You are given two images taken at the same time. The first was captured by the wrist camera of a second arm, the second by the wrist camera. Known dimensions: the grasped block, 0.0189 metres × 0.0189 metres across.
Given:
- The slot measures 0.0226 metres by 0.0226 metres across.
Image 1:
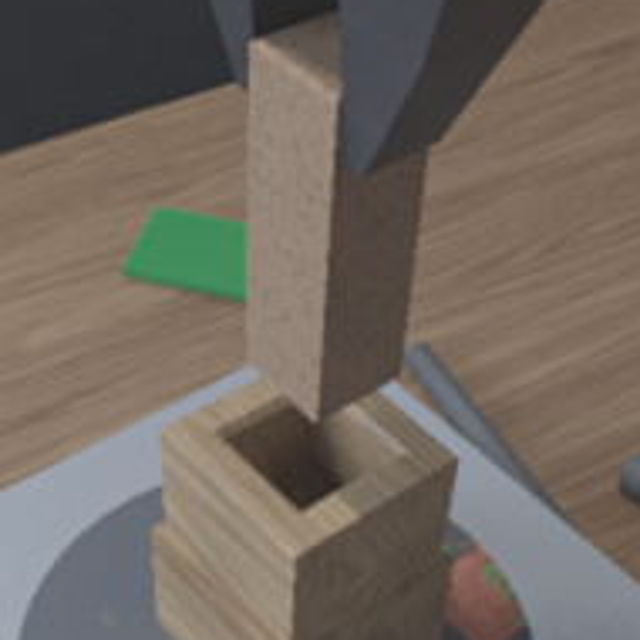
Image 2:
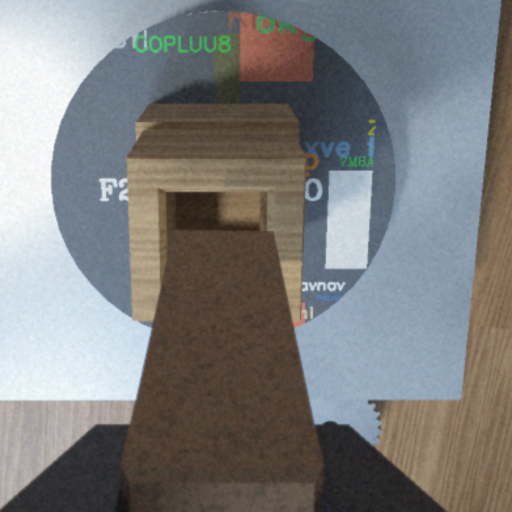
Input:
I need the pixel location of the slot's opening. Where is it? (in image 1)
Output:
[310, 442]
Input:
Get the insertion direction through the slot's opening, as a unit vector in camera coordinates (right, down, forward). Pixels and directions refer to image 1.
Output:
[-0.08, 0.65, 0.75]
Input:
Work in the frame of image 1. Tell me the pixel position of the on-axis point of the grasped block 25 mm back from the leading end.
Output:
[331, 257]
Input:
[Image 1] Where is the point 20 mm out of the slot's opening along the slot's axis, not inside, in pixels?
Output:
[315, 361]
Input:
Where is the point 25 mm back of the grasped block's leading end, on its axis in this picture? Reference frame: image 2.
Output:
[223, 346]
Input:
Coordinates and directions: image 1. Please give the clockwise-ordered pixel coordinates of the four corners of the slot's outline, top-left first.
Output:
[223, 433], [318, 382], [397, 451], [301, 507]
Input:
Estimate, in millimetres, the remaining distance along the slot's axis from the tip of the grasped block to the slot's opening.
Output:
17.9 mm
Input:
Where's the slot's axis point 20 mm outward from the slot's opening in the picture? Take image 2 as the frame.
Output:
[215, 282]
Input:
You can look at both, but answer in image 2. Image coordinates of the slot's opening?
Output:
[216, 242]
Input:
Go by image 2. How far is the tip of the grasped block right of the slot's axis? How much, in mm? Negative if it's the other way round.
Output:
1.5
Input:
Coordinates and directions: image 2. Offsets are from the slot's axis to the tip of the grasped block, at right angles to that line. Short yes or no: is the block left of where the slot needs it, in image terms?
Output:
No
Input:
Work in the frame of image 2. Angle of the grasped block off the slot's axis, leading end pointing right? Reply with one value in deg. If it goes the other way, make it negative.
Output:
0
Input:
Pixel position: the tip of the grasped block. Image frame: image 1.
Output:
[323, 373]
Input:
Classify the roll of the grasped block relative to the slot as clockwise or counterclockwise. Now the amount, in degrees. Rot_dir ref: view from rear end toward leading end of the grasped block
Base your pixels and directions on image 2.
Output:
0 deg
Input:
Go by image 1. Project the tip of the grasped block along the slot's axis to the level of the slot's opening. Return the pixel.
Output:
[318, 445]
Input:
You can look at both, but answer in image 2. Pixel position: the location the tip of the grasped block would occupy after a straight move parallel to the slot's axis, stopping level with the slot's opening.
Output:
[223, 239]
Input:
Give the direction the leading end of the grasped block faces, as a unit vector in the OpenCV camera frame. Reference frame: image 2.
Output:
[0.00, -0.22, 0.97]
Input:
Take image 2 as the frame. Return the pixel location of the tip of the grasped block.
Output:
[223, 274]
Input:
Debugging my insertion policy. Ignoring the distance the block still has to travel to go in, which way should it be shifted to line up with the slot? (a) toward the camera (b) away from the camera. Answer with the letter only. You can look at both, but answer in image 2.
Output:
b
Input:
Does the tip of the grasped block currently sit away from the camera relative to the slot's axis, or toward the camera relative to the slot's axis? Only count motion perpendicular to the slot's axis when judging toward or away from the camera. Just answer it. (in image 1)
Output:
toward
